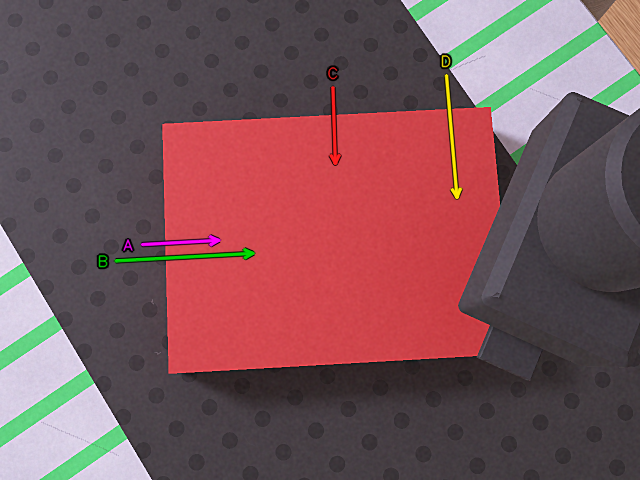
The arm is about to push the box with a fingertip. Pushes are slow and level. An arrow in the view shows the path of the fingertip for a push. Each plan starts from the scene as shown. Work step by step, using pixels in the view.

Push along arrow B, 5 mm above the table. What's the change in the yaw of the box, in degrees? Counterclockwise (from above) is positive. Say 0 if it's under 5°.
Center of mass: (333, 240)
Path: (116, 260) to (252, 253)
Looking along the push, its line passes 3 mm right of the center of mass.
That leaves almost no lever to turn it.
Answer: 0

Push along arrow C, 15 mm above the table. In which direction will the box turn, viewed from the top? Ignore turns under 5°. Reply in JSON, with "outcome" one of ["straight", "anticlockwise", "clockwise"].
Center of mass: (333, 240)
Path: (332, 87) to (335, 163)
Looking along the push, its line passes 2 mm left of the center of mass.
That leaves almost no lever to turn it.
Answer: {"outcome": "straight"}
